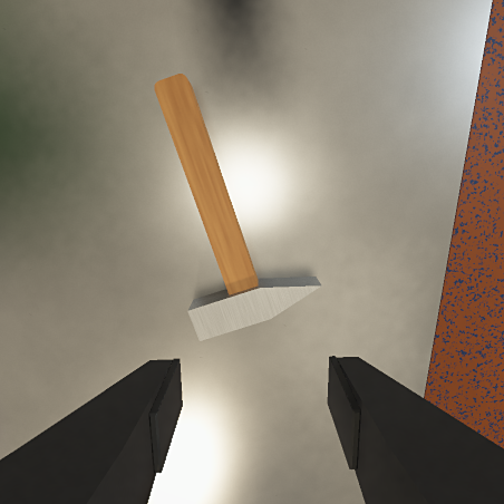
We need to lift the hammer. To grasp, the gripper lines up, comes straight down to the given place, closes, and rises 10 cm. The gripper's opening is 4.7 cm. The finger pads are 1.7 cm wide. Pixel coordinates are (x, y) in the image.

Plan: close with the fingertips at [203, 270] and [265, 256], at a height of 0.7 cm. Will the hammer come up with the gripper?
Yes
